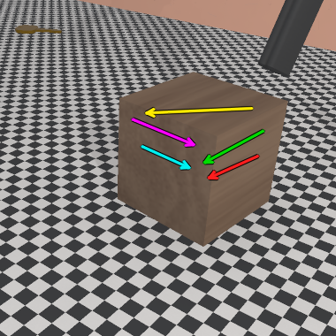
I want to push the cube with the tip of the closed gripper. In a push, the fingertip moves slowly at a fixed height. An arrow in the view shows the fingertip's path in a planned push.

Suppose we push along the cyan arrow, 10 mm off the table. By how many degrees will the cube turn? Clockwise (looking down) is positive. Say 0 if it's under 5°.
15
